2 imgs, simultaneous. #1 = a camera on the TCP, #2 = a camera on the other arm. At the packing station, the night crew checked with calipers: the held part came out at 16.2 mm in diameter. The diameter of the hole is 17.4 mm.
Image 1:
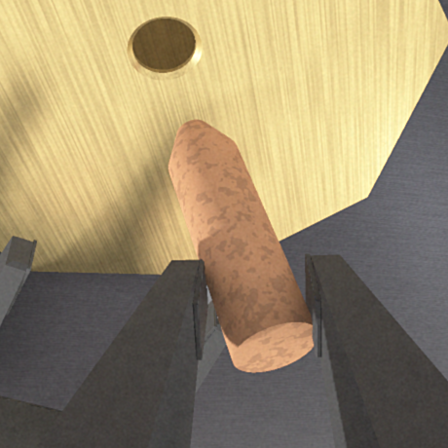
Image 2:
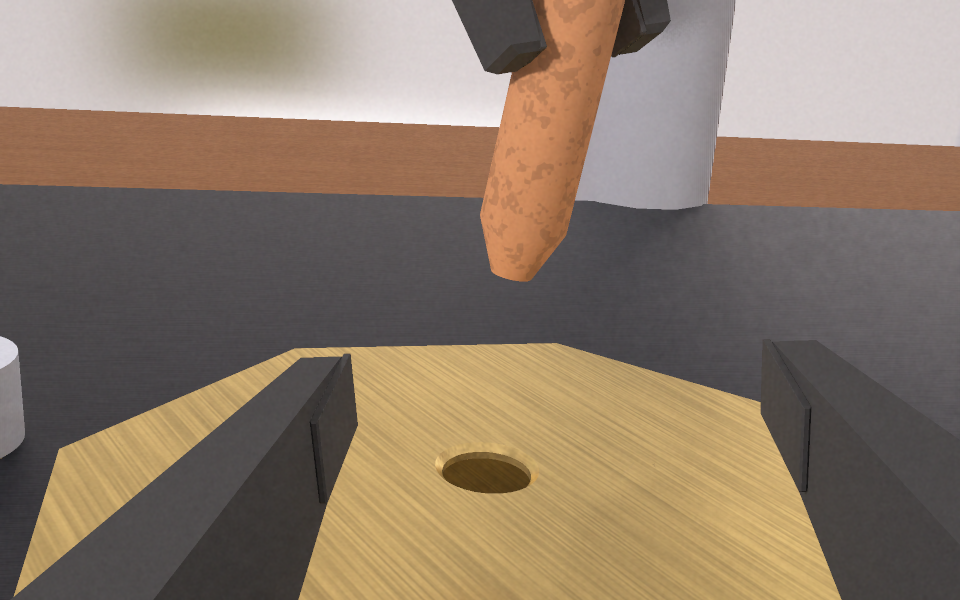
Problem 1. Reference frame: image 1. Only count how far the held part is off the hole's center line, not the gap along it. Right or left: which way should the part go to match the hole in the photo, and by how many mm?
Left, 3.7 mm
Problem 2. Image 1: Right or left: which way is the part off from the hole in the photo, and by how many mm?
Right, 3.7 mm
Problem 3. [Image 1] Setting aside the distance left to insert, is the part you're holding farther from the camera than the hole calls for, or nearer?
Nearer
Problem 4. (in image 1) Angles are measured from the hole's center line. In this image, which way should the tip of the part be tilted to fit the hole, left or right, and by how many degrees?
Right, 8 degrees
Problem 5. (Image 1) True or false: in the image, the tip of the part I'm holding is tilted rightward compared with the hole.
False
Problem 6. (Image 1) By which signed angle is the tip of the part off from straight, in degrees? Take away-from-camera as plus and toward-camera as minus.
-2°
